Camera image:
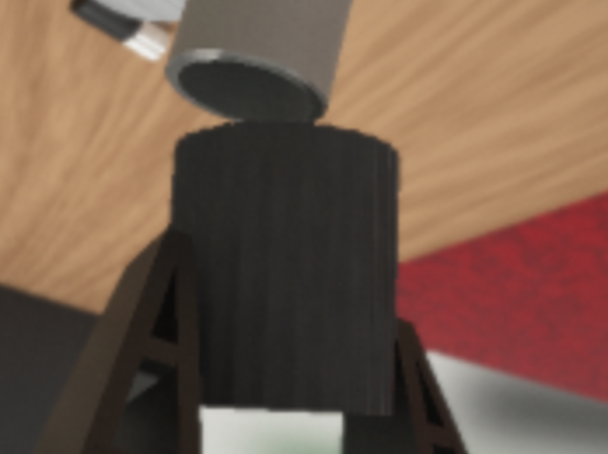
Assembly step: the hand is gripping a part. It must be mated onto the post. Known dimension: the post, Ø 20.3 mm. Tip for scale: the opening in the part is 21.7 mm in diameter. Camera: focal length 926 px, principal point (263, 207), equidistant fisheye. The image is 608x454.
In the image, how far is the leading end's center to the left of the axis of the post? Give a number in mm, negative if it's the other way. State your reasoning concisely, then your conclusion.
Leading end at (286, 154), post at (244, 93)
Gap along the axis ≈ 4.8 mm
Pushed straight on, it lands at (295, 119)
Its miss has a component of 55.5 px right
Scale that way ≈ 8.18 px/mm
Offset = 55.5 / 8.18 = 6.8 mm
Final answer: -6.8

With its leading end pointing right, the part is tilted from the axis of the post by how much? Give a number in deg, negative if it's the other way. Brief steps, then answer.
Leading end at (286, 154)
30 mm back along its center line: (275, 402)
If it were straight, that would be at (227, 394)
The difference has a component of 49.3 px right
At about 8.63 px/mm, that's 49.3 / 8.63 = 5.7 mm
Its rear end leans asin(5.7 / 30) = 11° that way, so its leading end points left
Final answer: -11

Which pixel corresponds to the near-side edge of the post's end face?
(250, 59)

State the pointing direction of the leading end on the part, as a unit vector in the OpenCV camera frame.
[0.05, -0.98, 0.21]

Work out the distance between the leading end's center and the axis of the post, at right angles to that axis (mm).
7.7
